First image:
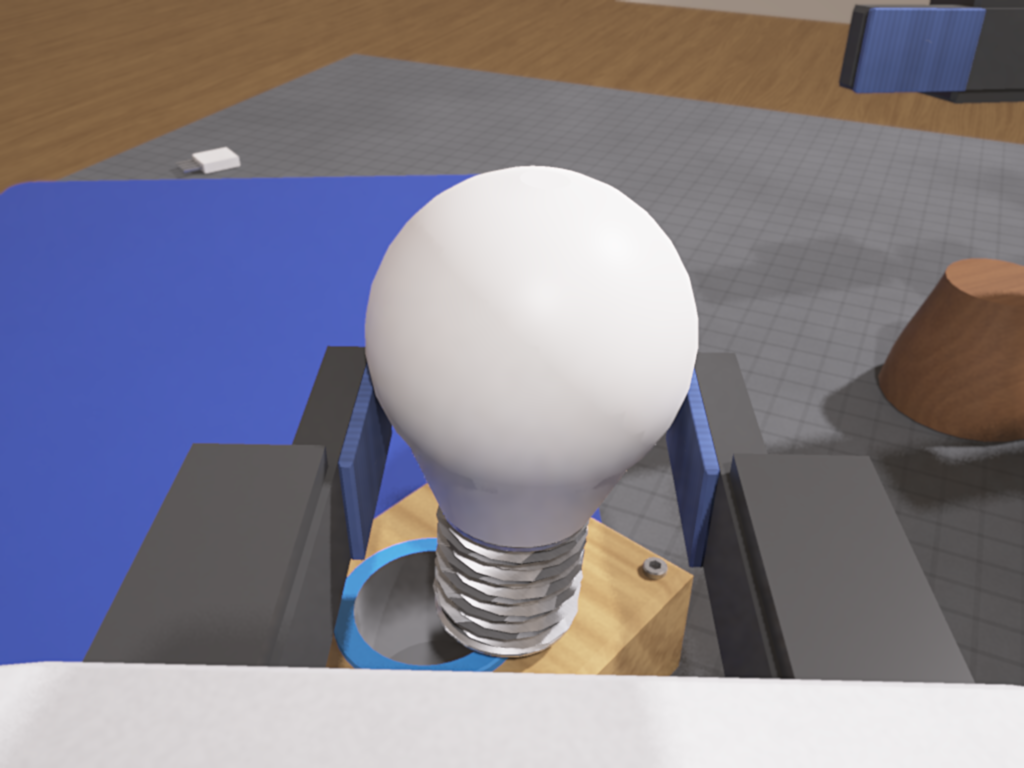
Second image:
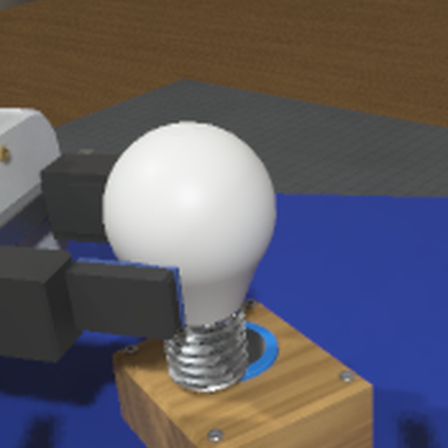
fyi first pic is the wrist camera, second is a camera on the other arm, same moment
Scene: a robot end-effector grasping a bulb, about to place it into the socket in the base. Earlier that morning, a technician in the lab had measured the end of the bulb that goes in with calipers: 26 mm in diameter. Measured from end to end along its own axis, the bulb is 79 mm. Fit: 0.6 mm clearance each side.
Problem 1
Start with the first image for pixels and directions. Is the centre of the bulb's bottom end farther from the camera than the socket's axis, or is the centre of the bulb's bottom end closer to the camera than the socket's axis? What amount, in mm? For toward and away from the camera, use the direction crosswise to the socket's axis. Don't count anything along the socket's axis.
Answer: 1.8 mm closer

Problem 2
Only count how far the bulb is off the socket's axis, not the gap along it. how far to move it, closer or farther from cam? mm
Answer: farther, 1.8 mm

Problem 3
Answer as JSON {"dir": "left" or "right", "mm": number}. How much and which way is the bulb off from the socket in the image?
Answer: {"dir": "right", "mm": 13.4}

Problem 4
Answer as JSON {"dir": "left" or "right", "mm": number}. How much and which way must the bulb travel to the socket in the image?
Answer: {"dir": "left", "mm": 13.4}
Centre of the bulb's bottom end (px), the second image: (208, 368)
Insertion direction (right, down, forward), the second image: [0.09, 0.85, 0.52]
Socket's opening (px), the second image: (224, 347)
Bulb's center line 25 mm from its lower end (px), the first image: (515, 496)

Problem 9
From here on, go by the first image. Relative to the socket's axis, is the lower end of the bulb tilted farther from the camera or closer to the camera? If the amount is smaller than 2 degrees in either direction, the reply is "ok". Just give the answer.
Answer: ok
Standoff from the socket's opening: 1.0 mm
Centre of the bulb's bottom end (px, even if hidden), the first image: (504, 604)
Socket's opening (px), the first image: (430, 604)
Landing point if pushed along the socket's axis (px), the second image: (209, 370)
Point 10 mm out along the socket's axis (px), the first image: (427, 564)

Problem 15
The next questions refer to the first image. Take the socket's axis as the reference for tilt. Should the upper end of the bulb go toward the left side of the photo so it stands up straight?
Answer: Yes

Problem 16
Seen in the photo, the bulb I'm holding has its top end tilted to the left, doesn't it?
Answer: No
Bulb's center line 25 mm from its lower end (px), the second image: (200, 302)
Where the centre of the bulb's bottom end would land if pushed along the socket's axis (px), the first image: (504, 608)
